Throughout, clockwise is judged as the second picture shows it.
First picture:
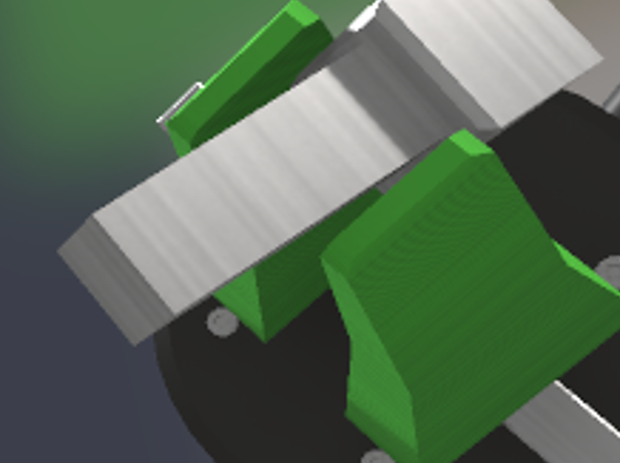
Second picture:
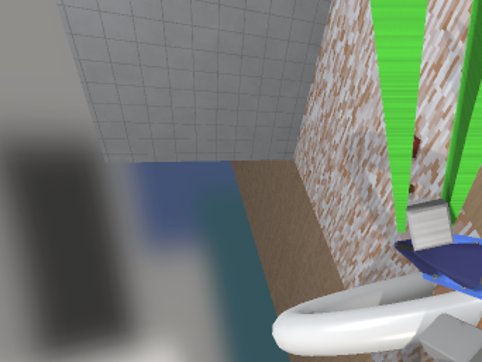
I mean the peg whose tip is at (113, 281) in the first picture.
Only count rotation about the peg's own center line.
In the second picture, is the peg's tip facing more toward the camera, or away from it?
Away
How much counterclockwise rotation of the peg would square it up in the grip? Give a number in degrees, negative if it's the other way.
-13
